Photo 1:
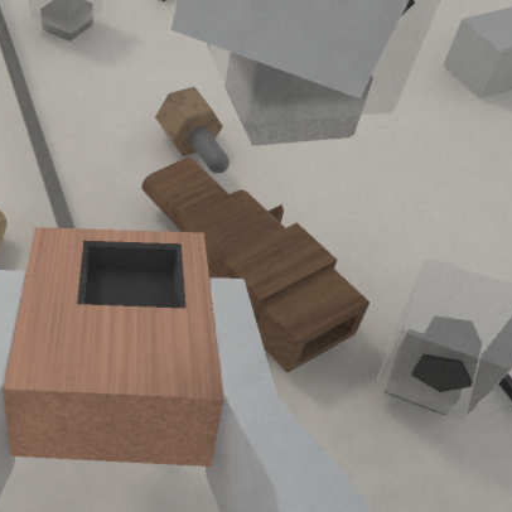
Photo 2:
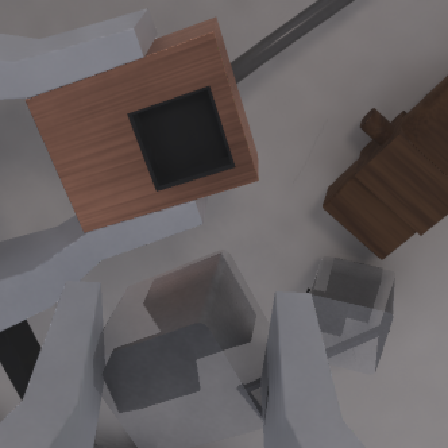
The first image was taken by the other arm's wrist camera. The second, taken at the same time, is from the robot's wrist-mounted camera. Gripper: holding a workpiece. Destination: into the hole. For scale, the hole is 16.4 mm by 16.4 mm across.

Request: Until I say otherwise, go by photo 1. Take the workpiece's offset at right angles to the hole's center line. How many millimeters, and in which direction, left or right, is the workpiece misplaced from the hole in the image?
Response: 20 mm, right
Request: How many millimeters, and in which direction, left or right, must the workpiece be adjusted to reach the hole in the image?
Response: 20 mm, left
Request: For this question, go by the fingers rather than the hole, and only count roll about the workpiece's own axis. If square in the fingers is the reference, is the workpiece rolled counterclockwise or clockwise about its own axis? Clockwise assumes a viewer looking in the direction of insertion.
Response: Counterclockwise
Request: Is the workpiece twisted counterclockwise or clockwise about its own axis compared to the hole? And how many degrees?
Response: Counterclockwise, 10°
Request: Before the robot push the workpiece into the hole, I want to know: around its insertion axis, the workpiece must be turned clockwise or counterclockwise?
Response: Clockwise
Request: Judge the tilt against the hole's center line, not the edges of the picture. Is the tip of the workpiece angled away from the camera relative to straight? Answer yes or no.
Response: yes
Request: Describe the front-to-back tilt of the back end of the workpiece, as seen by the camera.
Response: Leaning toward the camera
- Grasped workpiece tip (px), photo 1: (285, 113)
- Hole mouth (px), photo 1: (131, 272)
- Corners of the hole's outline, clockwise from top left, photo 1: (87, 243), (177, 246), (181, 305), (81, 301)
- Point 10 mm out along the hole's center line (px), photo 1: (134, 224)
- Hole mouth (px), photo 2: (181, 141)
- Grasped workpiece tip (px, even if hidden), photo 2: (205, 295)
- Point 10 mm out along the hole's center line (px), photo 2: (178, 157)
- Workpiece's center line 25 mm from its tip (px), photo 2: (178, 376)
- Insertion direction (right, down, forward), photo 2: [0.11, -0.53, 0.84]
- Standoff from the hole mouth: 30 mm
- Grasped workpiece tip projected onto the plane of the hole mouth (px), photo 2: (212, 227)
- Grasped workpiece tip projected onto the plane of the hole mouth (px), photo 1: (252, 276)
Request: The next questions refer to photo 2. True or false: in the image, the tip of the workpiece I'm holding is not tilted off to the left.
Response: True
